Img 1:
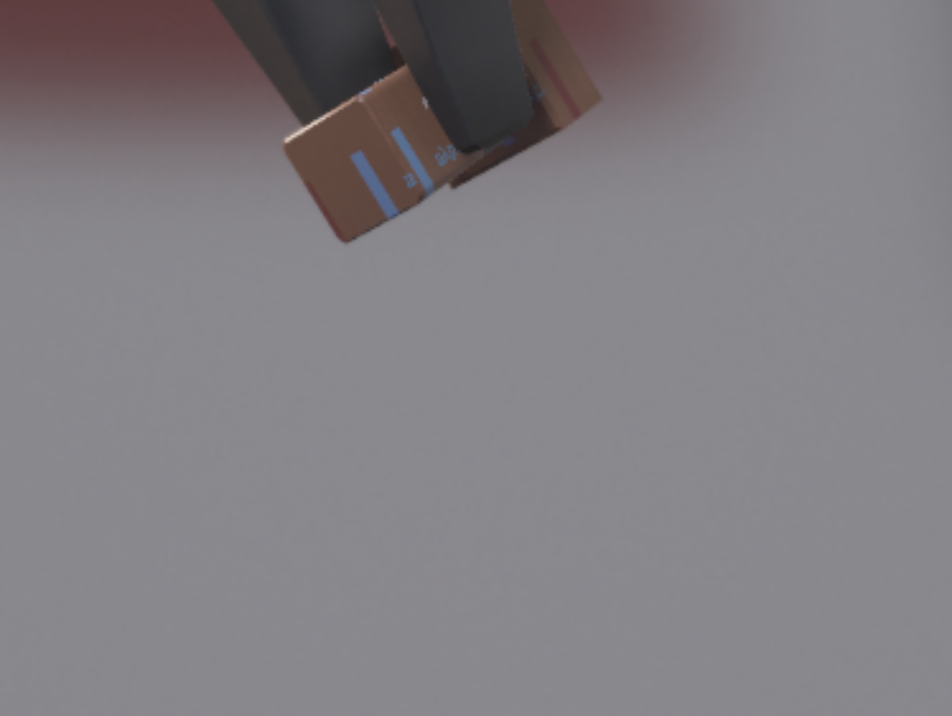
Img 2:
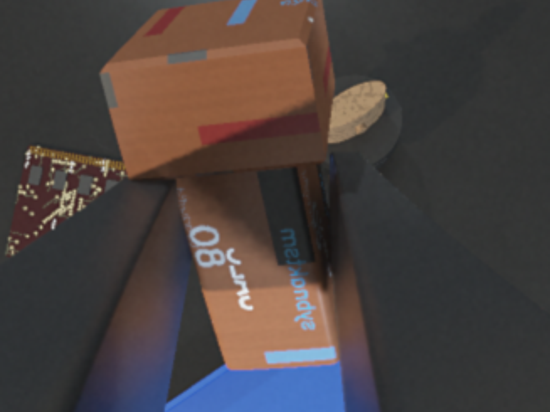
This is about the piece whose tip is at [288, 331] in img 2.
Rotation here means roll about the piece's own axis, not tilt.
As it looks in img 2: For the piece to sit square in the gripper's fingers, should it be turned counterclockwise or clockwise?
Counterclockwise

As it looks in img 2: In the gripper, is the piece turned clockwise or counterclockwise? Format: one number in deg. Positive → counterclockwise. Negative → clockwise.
-6

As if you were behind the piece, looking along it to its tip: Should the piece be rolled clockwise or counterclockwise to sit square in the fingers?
Counterclockwise
